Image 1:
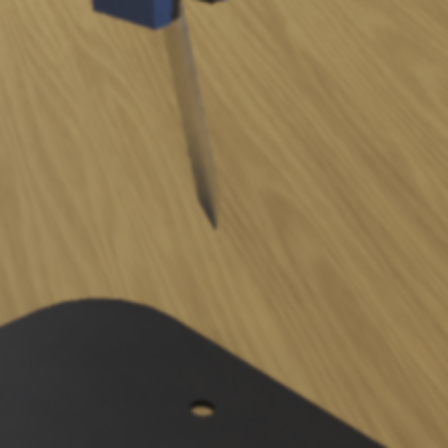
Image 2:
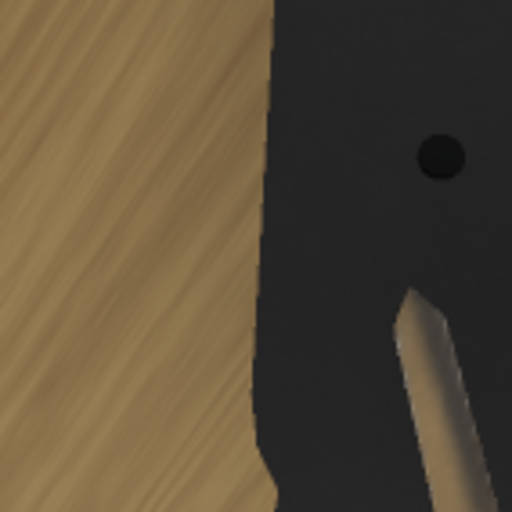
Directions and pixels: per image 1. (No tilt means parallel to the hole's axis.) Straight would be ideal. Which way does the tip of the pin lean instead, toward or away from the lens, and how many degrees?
Away from the lens, 2.9°
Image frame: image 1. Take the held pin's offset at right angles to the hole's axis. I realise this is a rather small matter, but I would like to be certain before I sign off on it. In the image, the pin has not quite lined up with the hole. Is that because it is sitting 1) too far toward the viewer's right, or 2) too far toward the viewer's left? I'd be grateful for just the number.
1
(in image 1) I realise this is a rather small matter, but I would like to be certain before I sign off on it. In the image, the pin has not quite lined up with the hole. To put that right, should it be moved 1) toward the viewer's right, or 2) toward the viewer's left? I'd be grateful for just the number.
2
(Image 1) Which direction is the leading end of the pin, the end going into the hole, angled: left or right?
right
